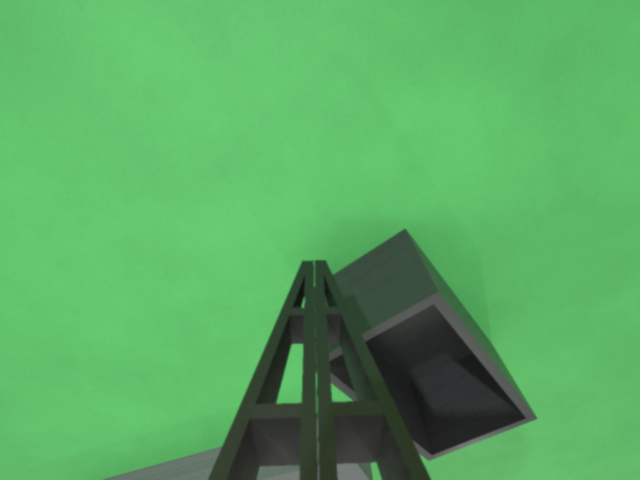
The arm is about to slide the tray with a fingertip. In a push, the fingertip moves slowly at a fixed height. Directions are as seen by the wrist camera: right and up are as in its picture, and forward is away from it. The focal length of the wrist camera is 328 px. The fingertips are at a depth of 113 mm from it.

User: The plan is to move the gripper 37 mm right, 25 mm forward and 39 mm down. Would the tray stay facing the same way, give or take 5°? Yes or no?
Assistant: Yes

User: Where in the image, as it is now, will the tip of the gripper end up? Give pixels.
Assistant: (403, 355)
